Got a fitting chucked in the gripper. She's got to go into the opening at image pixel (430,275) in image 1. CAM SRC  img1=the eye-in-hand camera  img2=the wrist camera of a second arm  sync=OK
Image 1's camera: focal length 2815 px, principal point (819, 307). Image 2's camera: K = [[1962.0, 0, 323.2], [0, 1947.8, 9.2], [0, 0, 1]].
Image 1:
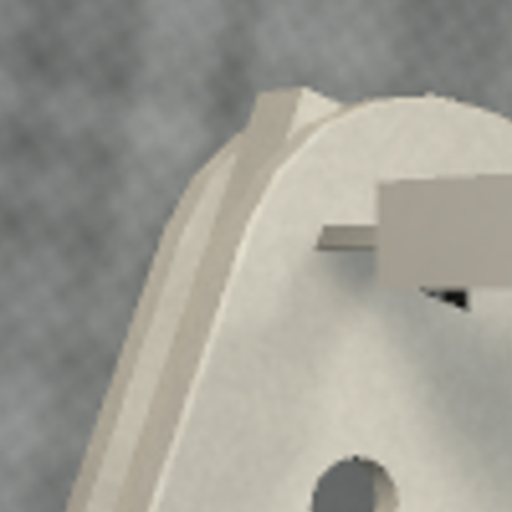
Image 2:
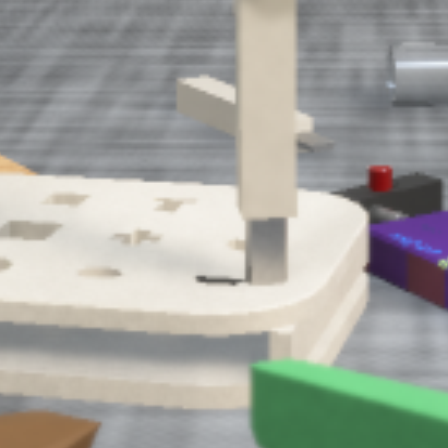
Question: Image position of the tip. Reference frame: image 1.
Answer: (351, 238)
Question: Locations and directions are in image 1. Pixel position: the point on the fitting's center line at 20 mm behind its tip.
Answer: (497, 234)
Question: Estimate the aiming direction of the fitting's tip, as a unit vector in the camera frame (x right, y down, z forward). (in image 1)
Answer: [-0.61, 0.00, 0.79]
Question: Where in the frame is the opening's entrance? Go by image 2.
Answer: (218, 280)
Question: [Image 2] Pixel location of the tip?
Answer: (267, 283)
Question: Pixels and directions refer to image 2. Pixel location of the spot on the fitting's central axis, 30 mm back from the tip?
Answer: (265, 73)
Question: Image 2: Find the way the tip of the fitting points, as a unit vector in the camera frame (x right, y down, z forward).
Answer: [0.00, 0.98, 0.18]
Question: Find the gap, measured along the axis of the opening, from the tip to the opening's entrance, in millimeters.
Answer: 0.1 mm
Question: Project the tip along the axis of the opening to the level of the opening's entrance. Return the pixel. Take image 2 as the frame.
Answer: (267, 284)
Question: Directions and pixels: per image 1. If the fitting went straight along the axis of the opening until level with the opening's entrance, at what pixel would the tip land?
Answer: (350, 238)
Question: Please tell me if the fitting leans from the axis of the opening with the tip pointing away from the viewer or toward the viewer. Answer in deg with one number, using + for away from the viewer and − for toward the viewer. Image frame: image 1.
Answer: 0.0
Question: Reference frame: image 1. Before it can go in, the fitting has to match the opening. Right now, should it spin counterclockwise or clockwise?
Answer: clockwise
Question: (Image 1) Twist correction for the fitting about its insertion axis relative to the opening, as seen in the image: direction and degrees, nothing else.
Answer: clockwise 20.4°
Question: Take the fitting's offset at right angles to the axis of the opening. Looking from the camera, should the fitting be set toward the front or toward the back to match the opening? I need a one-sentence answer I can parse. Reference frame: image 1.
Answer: It should be set toward the back.
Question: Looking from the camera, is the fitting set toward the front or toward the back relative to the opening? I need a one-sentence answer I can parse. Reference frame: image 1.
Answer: It is set toward the front.
